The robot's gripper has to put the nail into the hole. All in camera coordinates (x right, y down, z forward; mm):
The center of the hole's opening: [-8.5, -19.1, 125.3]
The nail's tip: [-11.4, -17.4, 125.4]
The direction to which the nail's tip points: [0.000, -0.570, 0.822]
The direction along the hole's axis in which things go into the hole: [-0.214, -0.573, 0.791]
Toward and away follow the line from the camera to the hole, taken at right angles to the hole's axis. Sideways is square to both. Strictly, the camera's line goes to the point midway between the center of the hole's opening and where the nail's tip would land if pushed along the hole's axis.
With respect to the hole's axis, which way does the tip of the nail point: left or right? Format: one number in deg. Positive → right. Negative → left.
11.7
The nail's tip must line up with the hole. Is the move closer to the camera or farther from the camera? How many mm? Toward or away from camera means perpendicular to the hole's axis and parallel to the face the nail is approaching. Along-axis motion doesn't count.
0.7 mm closer
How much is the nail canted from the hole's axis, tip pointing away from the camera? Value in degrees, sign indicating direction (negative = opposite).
4.1
